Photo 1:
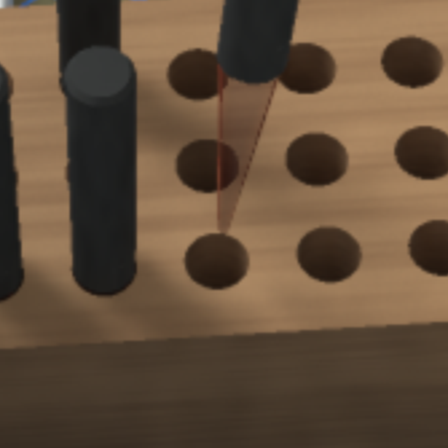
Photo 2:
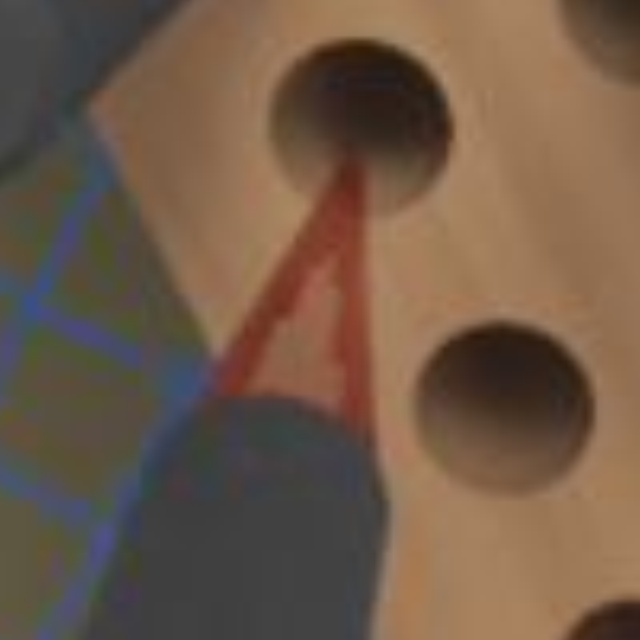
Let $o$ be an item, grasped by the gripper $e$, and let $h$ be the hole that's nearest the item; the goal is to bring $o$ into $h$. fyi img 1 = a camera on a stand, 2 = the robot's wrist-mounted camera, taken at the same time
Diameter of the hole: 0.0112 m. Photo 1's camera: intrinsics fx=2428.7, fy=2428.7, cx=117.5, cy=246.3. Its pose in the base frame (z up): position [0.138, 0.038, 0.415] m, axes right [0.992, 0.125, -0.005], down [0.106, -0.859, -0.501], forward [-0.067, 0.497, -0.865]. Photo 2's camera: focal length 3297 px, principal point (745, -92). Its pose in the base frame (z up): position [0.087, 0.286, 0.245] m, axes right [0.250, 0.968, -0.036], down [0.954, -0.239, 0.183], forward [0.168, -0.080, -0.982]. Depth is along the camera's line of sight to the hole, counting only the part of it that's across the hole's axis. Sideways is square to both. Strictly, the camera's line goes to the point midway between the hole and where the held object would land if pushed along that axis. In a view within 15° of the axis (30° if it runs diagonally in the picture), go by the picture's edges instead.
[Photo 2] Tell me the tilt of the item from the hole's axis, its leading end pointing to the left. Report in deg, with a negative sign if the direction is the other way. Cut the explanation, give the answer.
4.8
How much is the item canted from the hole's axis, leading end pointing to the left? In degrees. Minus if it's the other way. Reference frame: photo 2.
4.8
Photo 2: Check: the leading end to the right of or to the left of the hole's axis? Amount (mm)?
right, 0.9 mm
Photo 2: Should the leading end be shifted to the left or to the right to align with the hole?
left
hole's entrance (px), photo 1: (216, 261)
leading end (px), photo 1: (222, 228)
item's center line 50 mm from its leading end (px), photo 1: (254, 43)
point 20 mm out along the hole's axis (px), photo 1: (220, 200)
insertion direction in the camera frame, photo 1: [0.00, 0.50, 0.87]
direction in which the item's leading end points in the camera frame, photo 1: [-0.06, 0.55, 0.83]
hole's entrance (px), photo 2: (360, 129)
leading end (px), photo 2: (348, 180)
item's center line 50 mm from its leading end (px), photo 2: (255, 539)
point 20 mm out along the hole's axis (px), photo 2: (304, 221)
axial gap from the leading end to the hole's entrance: 10.0 mm
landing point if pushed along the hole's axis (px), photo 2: (374, 136)
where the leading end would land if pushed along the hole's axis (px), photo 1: (220, 258)
